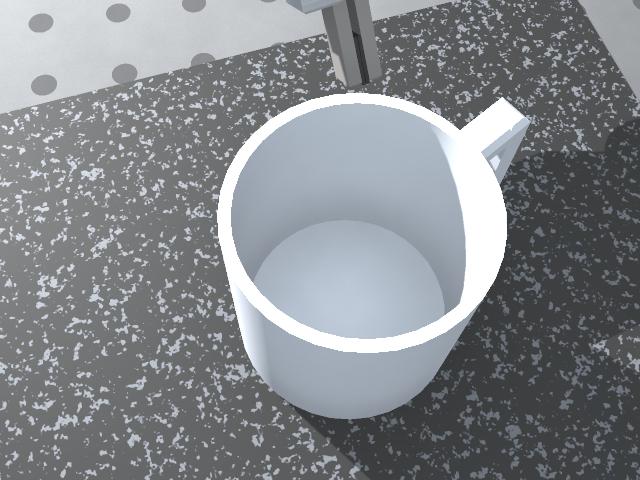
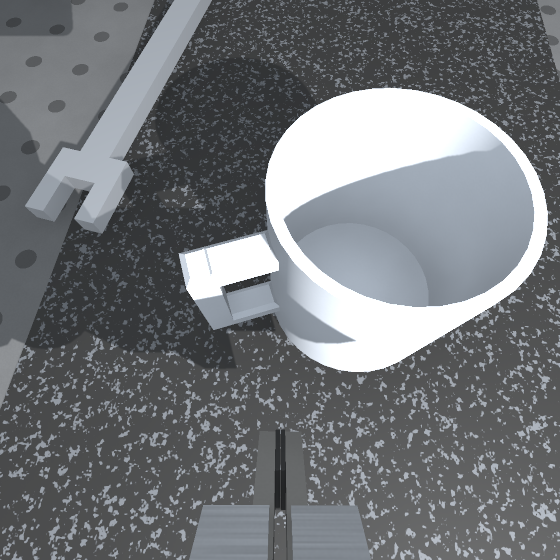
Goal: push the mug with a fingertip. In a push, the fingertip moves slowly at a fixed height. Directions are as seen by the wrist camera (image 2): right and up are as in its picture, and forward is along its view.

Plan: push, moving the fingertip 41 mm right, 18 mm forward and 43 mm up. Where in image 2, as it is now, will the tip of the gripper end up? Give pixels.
(392, 306)

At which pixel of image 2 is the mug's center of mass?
(353, 263)

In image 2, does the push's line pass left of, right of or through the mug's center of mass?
Right of it

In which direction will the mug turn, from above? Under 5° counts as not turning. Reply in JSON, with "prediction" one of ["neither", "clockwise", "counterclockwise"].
{"prediction": "counterclockwise"}
